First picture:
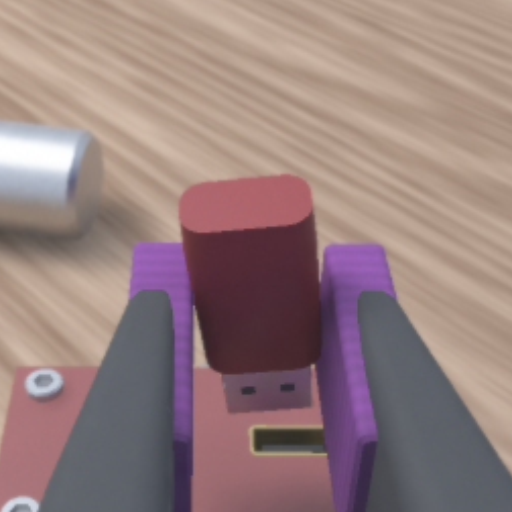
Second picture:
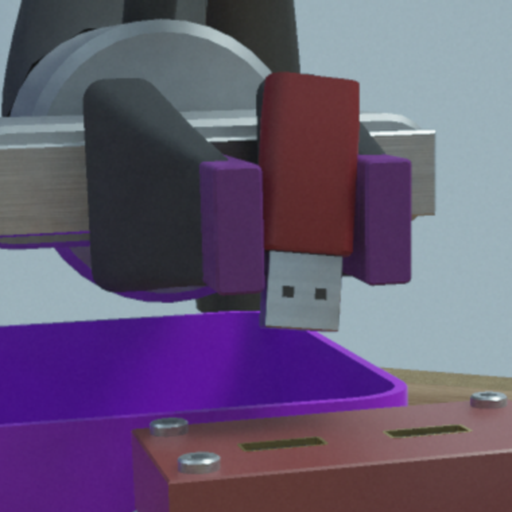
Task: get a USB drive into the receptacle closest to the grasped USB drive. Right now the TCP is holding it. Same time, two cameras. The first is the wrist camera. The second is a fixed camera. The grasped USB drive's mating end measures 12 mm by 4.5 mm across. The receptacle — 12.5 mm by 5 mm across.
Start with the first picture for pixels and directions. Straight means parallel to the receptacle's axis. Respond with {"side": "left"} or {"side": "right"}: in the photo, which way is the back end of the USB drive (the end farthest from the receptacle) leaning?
{"side": "left"}
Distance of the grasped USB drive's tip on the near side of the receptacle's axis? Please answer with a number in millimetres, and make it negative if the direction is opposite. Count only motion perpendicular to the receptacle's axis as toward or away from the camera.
7
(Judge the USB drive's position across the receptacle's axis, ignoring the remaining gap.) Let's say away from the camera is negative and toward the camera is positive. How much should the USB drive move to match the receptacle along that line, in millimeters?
-7 mm
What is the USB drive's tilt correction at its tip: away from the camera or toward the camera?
The tip needs 10° toward the camera.
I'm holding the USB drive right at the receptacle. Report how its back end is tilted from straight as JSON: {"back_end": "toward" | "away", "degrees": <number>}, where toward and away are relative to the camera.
{"back_end": "toward", "degrees": 10}
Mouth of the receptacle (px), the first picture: (292, 440)
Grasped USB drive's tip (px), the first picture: (269, 398)
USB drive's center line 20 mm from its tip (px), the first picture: (258, 310)
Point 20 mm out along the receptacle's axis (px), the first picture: (302, 349)
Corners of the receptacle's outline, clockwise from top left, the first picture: (252, 428), (330, 428), (334, 453), (253, 452)
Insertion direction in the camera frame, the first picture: [-0.01, 0.77, 0.64]
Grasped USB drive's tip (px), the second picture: (298, 329)
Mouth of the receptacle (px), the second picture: (282, 444)
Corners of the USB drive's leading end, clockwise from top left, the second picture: (258, 327), (265, 326), (339, 331), (331, 332)
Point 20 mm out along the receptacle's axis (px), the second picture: (278, 315)
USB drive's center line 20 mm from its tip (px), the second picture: (305, 202)
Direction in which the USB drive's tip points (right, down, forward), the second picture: [-0.06, 1.00, 0.00]
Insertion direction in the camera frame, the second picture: [0.03, 0.98, 0.18]
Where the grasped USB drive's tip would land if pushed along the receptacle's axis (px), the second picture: (302, 433)
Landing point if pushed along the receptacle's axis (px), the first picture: (264, 472)
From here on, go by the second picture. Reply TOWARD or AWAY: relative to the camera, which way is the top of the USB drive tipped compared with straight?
AWAY
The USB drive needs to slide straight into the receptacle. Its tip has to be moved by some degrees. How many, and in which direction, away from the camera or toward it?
11 degrees, away from the camera.
